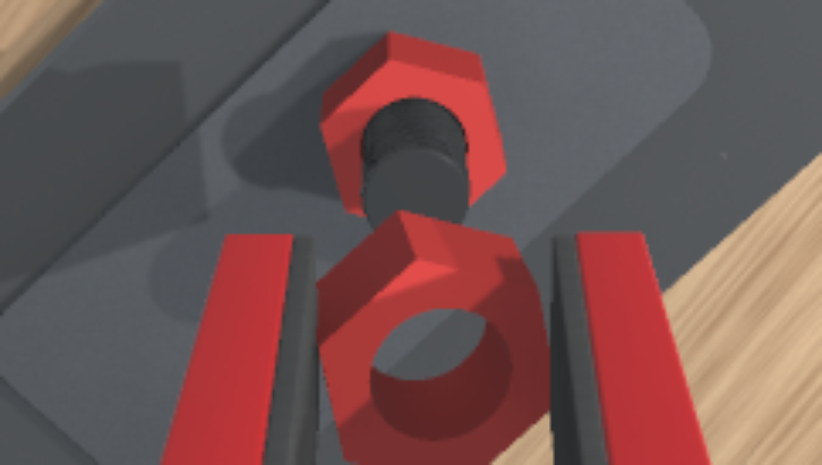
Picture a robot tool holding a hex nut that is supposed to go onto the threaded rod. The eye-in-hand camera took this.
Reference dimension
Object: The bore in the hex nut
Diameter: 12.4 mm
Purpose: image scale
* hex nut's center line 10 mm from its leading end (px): (440,373)
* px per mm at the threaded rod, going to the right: 9.4
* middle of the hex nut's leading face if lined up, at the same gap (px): (421,335)
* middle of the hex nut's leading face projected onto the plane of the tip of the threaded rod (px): (415,184)
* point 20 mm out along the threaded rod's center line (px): (419,286)

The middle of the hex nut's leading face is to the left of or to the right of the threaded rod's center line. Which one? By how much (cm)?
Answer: 0.0 cm

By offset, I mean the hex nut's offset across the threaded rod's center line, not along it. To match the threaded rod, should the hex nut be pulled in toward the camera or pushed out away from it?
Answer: Pushed out

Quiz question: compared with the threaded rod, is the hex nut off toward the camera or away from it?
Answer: Toward it
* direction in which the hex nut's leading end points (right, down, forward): [-0.18, -0.22, 0.96]
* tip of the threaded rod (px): (415,199)
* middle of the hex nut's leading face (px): (420,317)

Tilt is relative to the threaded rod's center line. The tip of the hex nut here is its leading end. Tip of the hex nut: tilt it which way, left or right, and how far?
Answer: 9° to the right

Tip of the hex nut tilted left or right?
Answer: Left
